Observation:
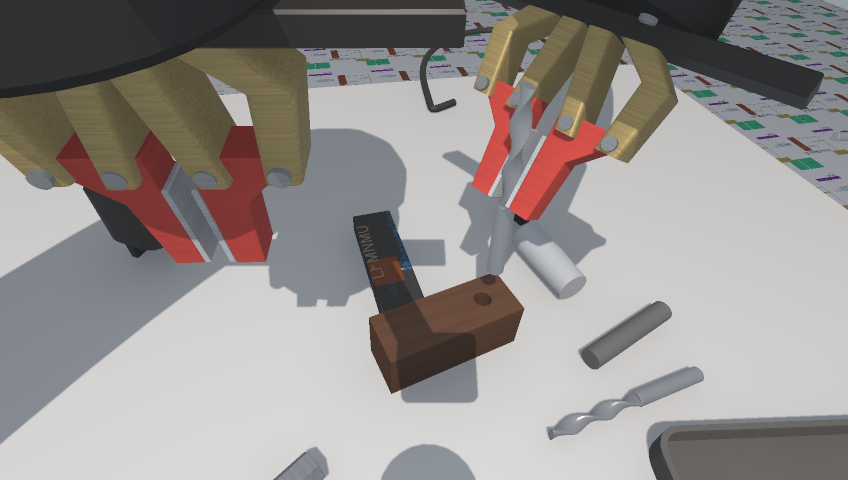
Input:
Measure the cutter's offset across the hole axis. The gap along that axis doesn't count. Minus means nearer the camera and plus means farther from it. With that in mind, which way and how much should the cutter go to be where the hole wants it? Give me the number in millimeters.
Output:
+3.0 mm
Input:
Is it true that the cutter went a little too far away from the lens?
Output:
No
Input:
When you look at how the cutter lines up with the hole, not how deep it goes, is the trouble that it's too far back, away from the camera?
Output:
No
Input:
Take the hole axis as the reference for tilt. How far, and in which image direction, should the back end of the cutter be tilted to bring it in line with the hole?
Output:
2° to the right
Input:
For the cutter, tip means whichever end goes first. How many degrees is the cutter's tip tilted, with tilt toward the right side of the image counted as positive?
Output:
2°
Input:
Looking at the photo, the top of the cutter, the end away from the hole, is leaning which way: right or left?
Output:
left
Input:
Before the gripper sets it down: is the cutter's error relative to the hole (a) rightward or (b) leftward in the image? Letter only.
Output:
a
